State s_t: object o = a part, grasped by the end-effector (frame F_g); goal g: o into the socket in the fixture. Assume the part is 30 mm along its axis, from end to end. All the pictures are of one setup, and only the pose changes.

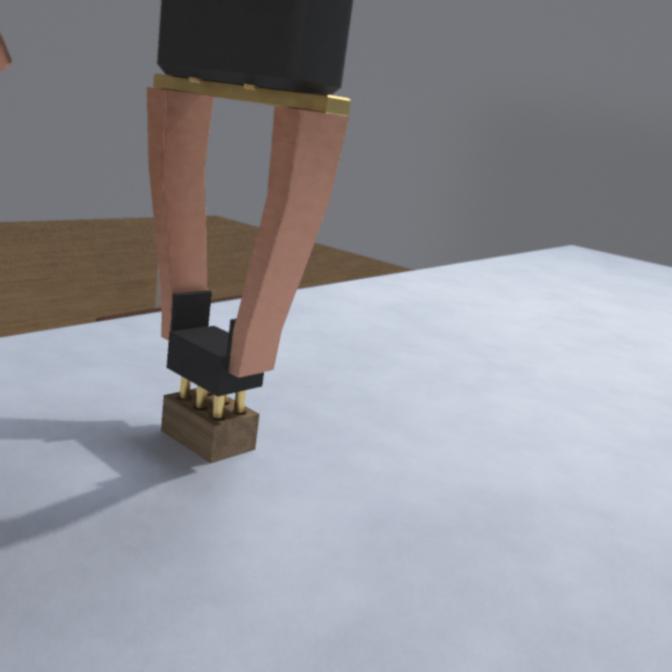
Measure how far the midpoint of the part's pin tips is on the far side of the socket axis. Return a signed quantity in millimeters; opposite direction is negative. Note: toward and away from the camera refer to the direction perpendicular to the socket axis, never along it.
0

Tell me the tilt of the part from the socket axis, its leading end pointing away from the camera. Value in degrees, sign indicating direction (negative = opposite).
0.0

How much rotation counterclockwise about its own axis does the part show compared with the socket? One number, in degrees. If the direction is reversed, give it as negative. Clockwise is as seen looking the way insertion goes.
0.0

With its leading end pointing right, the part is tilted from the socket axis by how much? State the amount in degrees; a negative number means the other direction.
0.0

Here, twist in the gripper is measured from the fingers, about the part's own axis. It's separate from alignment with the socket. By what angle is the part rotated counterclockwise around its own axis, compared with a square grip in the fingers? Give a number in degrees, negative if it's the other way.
0.0

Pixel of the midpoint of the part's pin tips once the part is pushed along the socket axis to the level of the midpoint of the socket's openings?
[211, 404]

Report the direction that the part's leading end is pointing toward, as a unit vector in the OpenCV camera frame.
[-0.14, 0.95, 0.29]

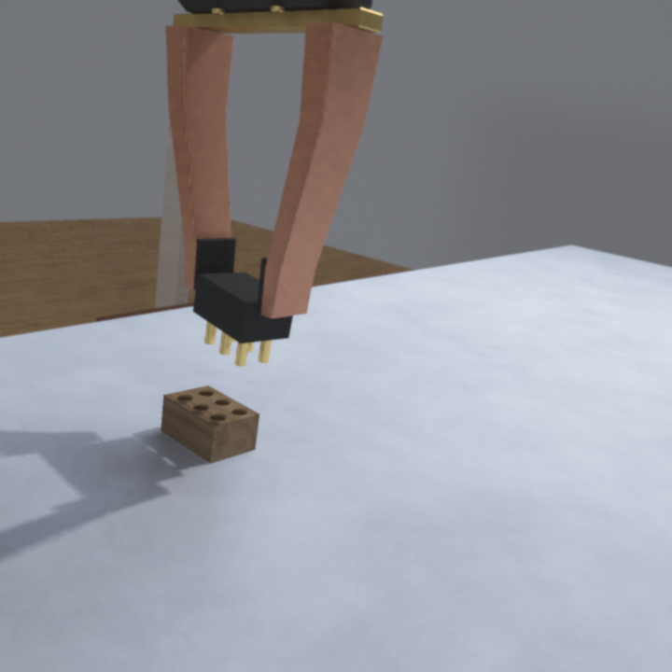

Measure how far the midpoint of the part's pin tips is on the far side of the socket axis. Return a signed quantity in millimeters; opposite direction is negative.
-4

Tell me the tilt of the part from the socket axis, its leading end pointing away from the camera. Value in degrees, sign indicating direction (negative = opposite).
+3.0

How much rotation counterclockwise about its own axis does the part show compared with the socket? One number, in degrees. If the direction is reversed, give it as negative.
-5.2

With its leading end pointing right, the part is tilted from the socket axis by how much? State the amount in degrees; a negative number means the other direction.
-2.6

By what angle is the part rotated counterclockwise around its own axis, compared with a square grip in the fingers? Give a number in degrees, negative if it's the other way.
-5.2

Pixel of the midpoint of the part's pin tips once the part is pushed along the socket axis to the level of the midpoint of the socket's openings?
[229, 409]

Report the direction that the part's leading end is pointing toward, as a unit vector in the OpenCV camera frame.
[-0.19, 0.93, 0.33]

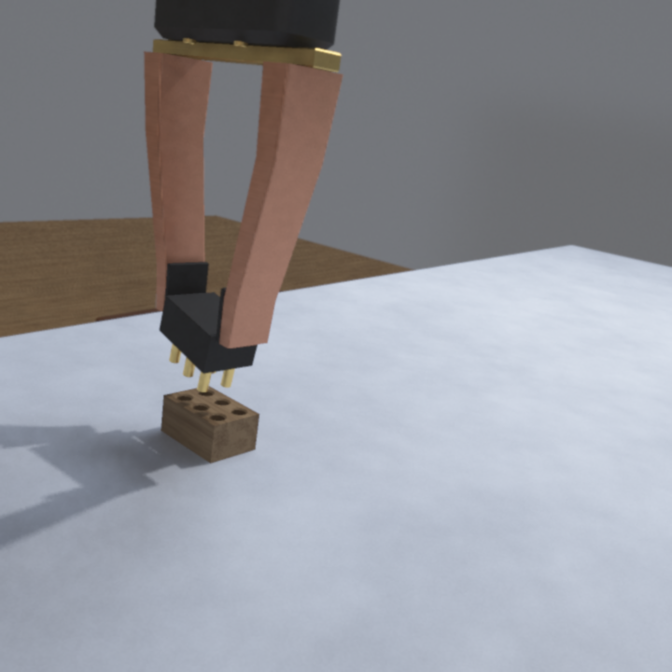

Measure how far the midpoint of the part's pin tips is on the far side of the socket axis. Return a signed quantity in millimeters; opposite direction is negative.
0

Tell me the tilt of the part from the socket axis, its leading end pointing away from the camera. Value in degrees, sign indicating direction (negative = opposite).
+9.3

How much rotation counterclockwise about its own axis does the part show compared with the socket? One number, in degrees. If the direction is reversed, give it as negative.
-4.0

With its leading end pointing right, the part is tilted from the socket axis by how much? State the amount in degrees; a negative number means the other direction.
-6.2

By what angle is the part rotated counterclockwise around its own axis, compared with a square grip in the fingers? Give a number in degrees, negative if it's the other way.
0.0

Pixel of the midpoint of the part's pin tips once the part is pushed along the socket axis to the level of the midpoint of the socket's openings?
[196, 403]

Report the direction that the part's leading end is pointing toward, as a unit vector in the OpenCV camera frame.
[-0.26, 0.87, 0.42]

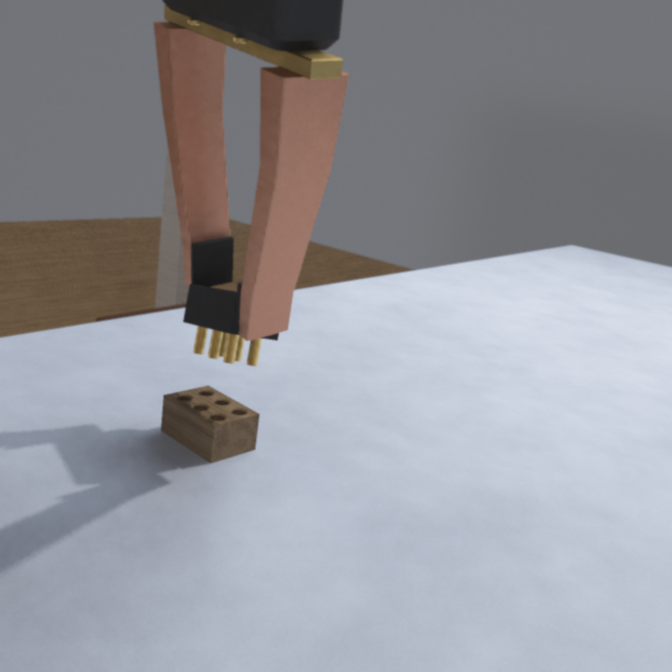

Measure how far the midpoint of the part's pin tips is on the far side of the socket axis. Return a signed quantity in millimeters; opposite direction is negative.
-4

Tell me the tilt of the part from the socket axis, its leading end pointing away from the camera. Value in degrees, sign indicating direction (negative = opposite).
-14.8

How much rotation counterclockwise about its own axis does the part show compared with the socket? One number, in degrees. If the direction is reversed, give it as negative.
-6.5

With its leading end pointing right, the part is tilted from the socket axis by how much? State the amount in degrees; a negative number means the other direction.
-4.3

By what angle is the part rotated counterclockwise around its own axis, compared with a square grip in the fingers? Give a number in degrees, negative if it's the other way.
-0.8

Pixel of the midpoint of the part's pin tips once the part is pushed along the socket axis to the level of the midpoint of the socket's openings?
[219, 408]

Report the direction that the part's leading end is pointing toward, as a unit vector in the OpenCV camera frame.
[-0.18, 0.98, 0.02]

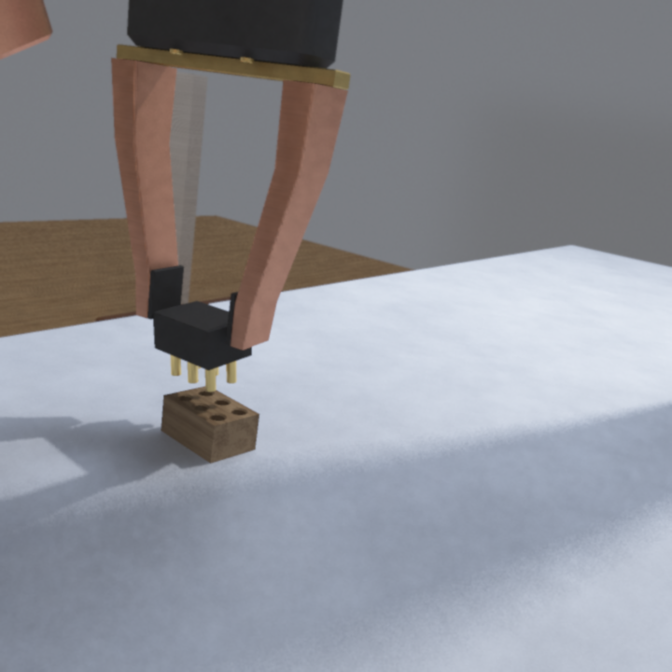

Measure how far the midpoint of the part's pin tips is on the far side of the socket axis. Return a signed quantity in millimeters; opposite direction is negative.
+6

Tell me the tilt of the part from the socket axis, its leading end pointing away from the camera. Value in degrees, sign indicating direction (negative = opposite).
+1.9

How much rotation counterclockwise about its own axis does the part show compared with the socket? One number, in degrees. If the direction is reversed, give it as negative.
+2.9

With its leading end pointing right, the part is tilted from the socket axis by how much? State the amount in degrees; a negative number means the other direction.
+6.5

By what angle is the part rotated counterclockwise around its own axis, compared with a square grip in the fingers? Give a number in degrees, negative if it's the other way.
-11.5

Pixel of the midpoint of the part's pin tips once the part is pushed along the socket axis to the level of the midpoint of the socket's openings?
[201, 398]

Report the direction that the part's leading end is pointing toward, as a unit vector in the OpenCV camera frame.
[-0.03, 0.94, 0.34]

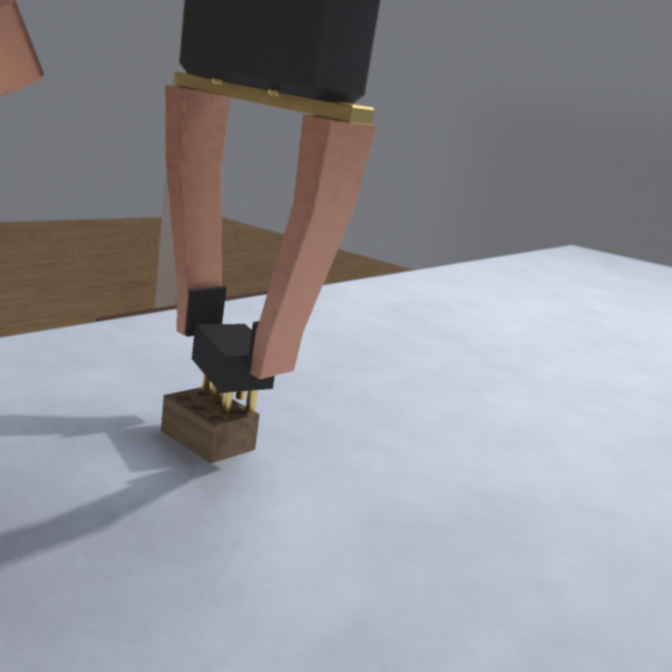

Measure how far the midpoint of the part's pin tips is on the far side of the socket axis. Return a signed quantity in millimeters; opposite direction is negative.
+6

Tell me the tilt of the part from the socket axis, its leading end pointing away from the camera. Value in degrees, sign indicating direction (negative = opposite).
+2.5

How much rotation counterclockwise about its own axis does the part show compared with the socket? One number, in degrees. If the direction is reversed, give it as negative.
-17.2

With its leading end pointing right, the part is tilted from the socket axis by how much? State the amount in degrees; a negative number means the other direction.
-0.7

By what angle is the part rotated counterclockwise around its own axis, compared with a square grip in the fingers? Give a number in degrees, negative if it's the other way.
-17.2

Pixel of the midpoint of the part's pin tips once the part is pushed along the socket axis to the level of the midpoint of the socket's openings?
[227, 400]

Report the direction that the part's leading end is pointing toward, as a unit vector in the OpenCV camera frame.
[-0.16, 0.93, 0.33]

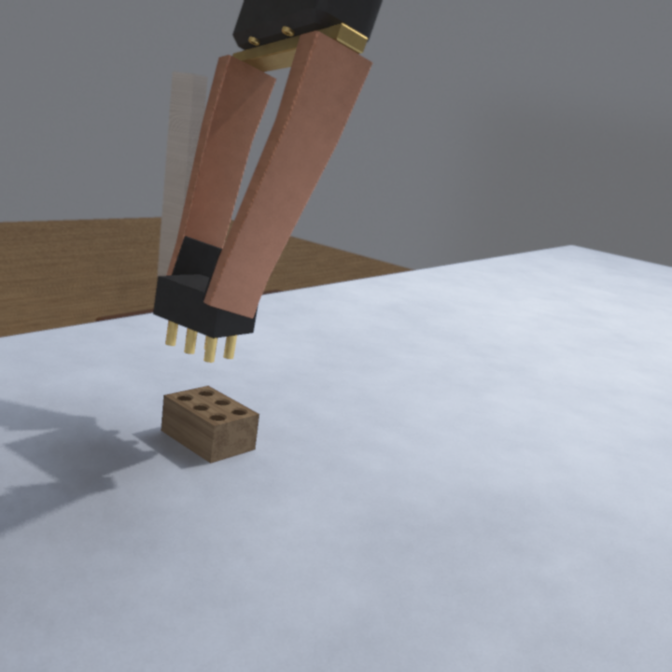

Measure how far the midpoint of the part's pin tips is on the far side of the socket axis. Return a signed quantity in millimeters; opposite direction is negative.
+1

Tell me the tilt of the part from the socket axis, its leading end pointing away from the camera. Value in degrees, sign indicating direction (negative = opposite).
-2.6

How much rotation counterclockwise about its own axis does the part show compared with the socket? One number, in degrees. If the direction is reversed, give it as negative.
+7.1

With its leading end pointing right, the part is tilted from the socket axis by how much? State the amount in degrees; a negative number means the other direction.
-2.9

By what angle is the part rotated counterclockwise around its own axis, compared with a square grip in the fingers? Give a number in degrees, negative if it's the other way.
+25.7

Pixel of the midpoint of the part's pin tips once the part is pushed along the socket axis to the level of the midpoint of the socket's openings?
[194, 401]

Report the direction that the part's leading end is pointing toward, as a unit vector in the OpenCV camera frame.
[-0.18, 0.95, 0.24]

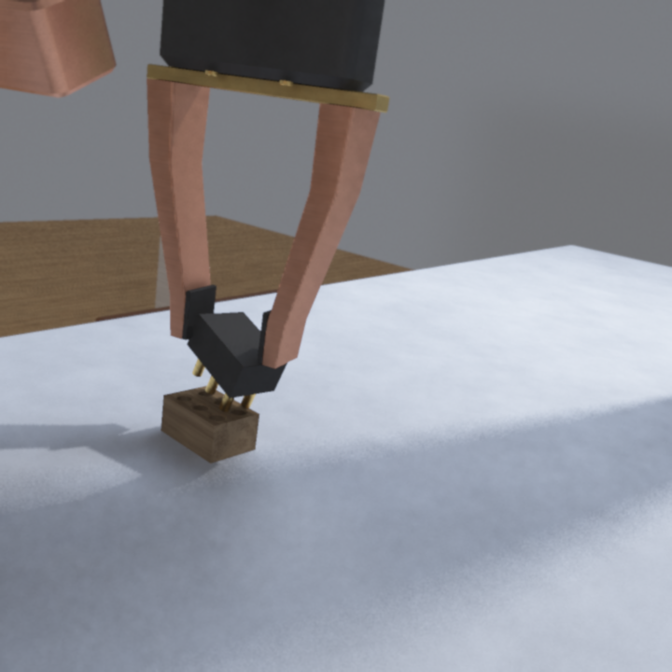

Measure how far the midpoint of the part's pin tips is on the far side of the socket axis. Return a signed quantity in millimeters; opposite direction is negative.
+6

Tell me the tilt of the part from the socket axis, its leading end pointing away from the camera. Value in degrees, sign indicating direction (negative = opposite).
+14.6

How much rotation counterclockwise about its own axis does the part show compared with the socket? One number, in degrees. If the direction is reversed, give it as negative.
-2.8

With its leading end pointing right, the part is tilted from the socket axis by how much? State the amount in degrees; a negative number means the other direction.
-13.9

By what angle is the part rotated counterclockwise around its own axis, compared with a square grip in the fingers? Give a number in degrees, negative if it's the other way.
-20.6

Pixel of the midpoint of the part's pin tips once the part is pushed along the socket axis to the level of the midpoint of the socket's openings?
[220, 400]

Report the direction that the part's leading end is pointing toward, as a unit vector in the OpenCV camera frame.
[-0.39, 0.79, 0.47]
